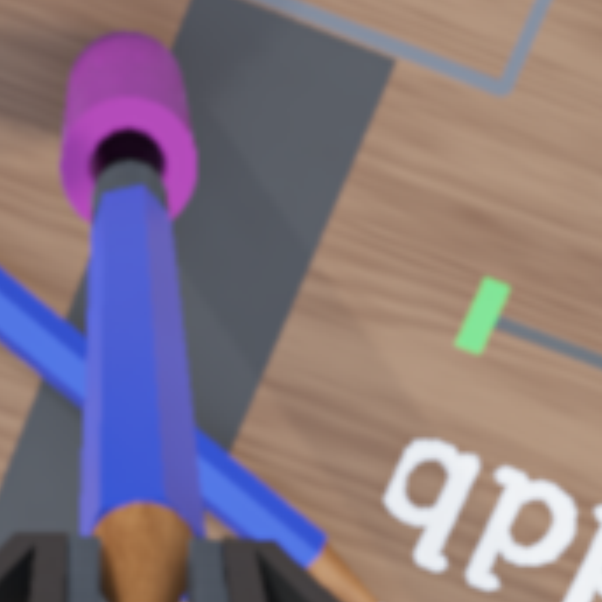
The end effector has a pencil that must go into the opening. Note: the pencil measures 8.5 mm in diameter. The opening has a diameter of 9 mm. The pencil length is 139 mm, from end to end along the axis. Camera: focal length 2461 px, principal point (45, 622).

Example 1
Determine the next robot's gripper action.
It's lined up and straight, so push it straight in.
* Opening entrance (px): (128, 166)
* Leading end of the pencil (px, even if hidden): (129, 198)
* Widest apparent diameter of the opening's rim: 76 px
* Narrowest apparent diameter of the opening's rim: 75 px
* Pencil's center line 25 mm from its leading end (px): (131, 245)
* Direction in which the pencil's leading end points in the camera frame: [0.03, -0.35, 0.94]
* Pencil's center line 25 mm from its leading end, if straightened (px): (131, 245)
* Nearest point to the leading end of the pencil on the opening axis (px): (129, 198)
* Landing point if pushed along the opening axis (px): (128, 166)
